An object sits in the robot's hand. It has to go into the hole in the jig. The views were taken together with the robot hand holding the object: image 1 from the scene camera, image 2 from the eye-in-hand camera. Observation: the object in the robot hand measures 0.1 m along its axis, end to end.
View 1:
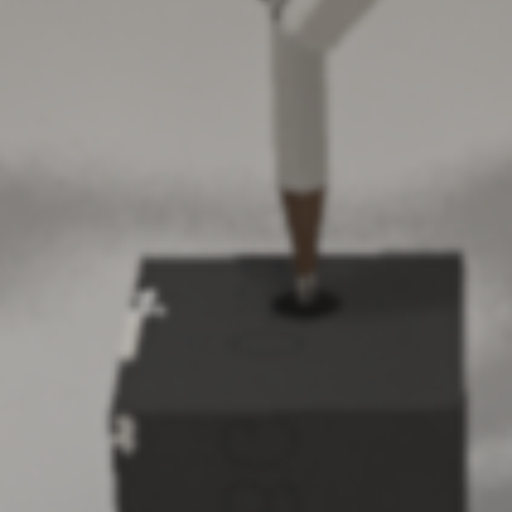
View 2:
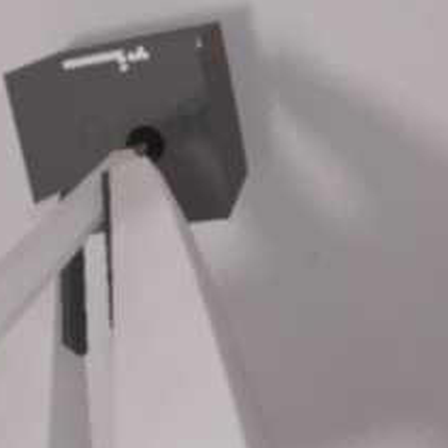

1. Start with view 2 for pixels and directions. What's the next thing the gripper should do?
It's lined up and straight, so guide it straight in.
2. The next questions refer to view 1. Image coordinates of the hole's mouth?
(306, 304)
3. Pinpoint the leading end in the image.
(306, 304)
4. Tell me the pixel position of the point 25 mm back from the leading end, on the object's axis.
(300, 105)
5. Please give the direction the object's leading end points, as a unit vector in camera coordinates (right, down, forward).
[0.03, 0.90, 0.44]
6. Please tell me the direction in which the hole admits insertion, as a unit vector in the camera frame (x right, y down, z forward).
[0.04, 0.90, 0.43]
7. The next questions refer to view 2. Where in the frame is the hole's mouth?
(145, 145)
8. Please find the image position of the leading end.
(144, 145)
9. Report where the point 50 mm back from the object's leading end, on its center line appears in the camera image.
(71, 223)
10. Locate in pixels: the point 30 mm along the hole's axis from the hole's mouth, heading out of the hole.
(107, 184)
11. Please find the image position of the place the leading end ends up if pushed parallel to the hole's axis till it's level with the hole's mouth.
(144, 145)
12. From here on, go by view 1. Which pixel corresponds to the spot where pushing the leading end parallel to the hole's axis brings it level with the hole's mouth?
(306, 305)
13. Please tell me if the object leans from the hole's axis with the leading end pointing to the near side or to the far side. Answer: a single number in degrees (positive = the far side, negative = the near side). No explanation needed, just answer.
0
